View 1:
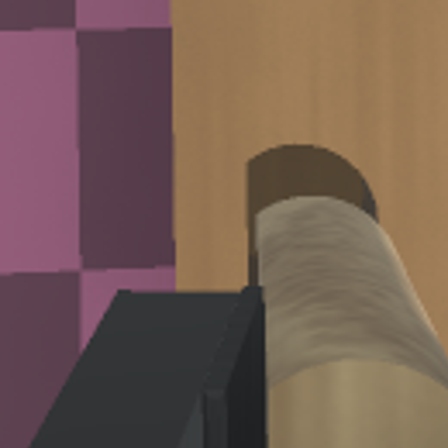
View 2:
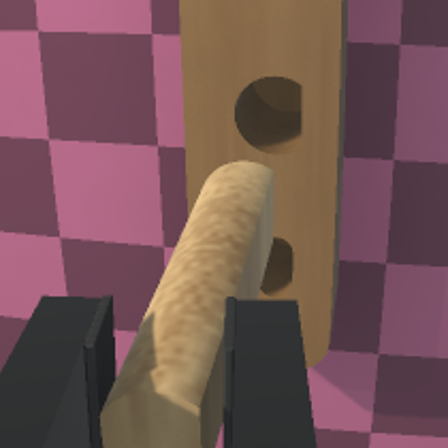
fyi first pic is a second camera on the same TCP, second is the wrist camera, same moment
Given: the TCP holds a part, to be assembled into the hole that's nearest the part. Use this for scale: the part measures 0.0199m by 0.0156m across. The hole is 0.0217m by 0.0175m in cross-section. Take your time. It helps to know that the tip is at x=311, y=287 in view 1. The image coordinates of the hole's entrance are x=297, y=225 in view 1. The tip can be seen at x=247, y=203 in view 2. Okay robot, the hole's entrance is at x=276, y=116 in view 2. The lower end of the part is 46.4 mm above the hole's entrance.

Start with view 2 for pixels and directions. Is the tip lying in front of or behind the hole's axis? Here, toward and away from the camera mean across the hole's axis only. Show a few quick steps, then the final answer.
Tip at x=247, y=203, hole at x=276, y=116
Gap along the axis ≈ 46.4 mm
Pushed straight in, it lands at x=276, y=119
Its miss has a component of 3.1 px away from the viewer
Scale that way ≈ 3.57 px/mm
Offset = 3.1 / 3.57 = 0.9 mm
=> Behind

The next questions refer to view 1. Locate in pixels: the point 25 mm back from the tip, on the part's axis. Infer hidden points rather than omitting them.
x=321, y=340

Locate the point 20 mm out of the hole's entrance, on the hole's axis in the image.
x=302, y=252

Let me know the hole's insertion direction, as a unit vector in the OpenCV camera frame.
[-0.13, -0.02, 0.99]

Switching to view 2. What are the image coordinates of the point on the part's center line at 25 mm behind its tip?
x=225, y=266

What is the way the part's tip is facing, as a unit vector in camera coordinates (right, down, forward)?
[0.19, -0.40, 0.90]

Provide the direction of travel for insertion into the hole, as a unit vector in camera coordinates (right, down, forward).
[0.19, -0.40, 0.90]

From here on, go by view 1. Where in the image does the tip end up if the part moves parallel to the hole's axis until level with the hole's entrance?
x=296, y=218
